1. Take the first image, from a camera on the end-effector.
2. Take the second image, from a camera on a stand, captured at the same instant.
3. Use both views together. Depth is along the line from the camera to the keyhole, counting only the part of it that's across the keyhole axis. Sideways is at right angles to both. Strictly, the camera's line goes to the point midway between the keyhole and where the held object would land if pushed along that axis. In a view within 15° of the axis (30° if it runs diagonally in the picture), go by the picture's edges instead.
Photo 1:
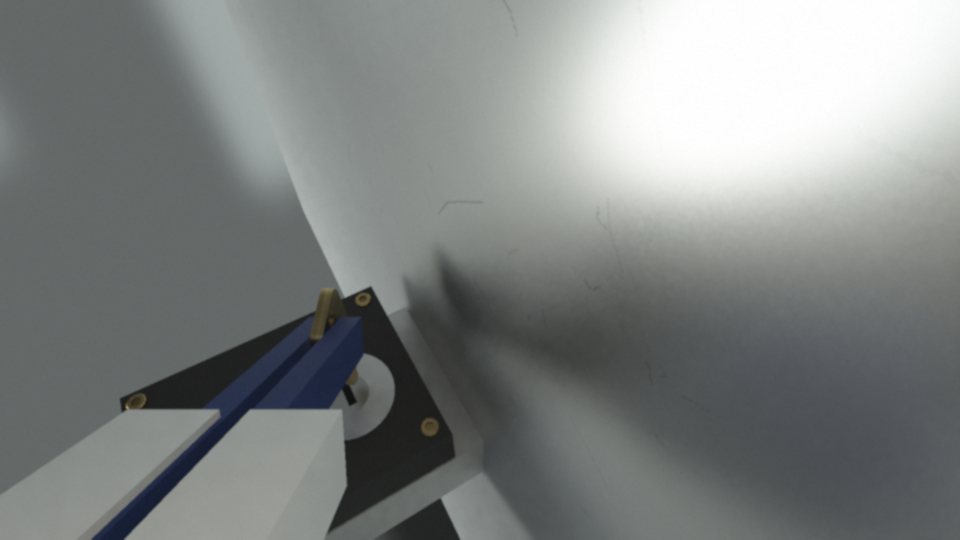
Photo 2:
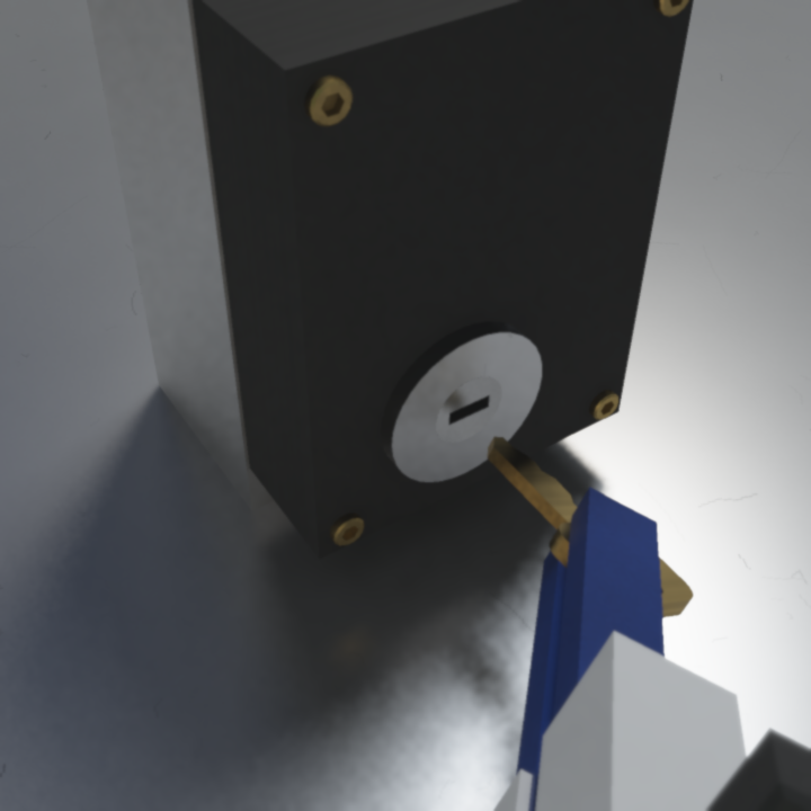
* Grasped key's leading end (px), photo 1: [354, 377]
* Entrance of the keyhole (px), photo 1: [348, 394]
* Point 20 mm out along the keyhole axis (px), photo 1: [334, 369]
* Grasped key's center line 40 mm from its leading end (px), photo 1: [324, 316]
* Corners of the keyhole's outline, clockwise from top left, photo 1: [340, 386], [348, 382], [357, 402], [349, 406]
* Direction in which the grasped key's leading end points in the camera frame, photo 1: [0.00, 0.60, 0.80]
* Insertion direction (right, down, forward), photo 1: [0.00, 0.60, 0.80]
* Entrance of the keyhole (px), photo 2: [469, 409]
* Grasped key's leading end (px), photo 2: [495, 442]
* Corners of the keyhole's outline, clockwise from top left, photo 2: [449, 413], [489, 394], [488, 406], [448, 425]
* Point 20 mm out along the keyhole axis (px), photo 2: [540, 481]
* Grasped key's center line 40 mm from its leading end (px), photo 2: [652, 600]
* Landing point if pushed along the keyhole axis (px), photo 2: [476, 423]
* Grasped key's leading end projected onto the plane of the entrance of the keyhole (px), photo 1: [358, 384]
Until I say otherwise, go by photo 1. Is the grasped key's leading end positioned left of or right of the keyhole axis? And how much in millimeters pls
Right, 4.2 mm
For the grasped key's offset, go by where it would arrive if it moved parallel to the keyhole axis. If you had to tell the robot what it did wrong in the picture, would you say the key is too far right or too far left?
I'd say it's too far right.
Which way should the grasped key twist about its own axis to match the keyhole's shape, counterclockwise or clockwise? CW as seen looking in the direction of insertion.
Counterclockwise
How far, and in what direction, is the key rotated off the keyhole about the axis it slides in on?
30 degrees clockwise
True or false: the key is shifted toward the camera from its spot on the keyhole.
False
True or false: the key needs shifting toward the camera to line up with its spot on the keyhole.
True
